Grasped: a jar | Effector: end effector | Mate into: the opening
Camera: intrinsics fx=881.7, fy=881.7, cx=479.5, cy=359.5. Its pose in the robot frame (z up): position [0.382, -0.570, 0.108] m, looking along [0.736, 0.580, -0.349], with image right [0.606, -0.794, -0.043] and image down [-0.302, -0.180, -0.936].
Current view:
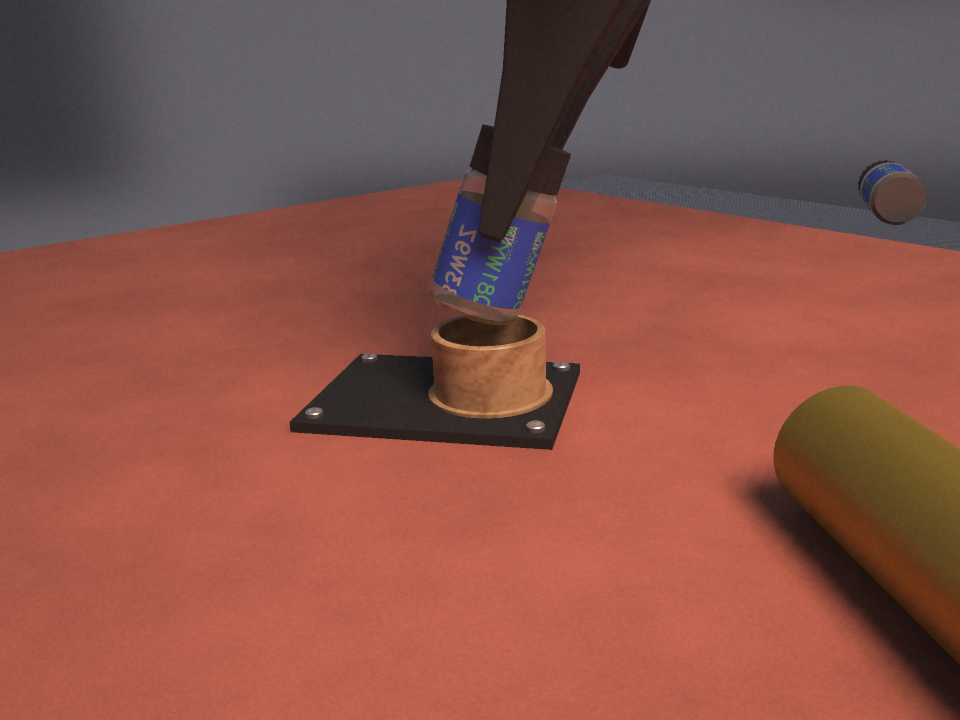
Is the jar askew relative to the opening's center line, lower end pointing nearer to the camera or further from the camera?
Nearer
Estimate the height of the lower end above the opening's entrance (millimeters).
5.2 mm
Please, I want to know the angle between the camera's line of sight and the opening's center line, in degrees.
72 degrees
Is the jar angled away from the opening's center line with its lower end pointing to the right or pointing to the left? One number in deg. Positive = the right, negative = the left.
-20
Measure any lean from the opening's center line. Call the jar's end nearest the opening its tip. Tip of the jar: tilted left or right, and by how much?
Left by 20°
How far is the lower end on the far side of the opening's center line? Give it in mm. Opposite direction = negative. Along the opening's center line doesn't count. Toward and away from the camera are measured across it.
4.5
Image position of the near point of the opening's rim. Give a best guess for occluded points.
(489, 346)
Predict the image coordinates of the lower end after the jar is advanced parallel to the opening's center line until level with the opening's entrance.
(472, 325)
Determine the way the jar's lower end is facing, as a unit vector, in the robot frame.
[-0.24, 0.25, -0.94]
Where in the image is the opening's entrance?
(487, 329)
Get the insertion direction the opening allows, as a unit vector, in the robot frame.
[0.00, 0.00, -1.00]
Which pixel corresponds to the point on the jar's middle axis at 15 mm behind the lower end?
(486, 262)
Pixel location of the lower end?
(471, 309)
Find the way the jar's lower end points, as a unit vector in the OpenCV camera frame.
[-0.30, 0.90, 0.30]
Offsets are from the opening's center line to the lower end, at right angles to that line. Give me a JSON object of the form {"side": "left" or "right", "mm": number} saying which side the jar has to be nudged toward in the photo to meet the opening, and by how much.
{"side": "right", "mm": 4.7}
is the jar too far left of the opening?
yes
